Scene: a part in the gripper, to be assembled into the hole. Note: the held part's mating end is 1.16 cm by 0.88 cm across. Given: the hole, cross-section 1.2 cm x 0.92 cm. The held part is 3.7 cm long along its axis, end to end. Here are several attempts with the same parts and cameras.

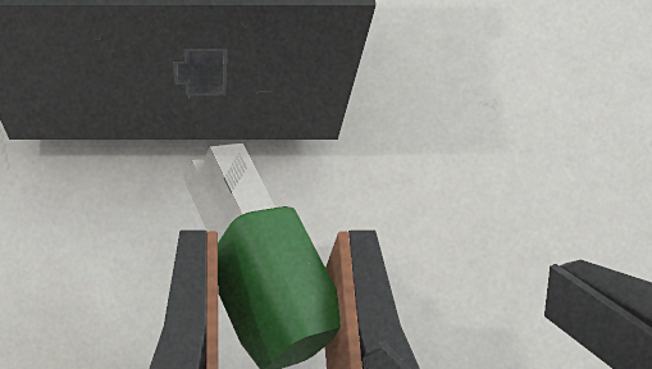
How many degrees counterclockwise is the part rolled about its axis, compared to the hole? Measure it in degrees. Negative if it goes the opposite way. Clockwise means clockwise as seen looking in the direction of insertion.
-21
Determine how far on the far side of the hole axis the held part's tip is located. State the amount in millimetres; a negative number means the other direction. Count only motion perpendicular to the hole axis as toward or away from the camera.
-3.6
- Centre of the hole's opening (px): [205, 73]
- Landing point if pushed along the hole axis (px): [214, 59]
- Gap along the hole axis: 24.1 mm

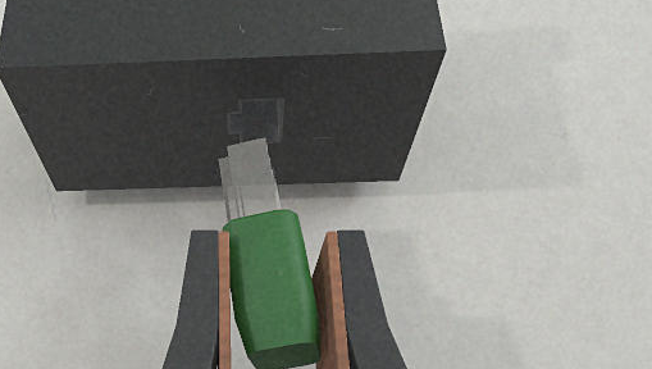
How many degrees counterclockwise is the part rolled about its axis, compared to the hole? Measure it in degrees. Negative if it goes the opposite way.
+10
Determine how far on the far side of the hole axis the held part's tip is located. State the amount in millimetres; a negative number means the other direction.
-2.6
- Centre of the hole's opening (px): [261, 122]
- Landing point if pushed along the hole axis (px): [250, 113]
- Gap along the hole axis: 9.9 mm
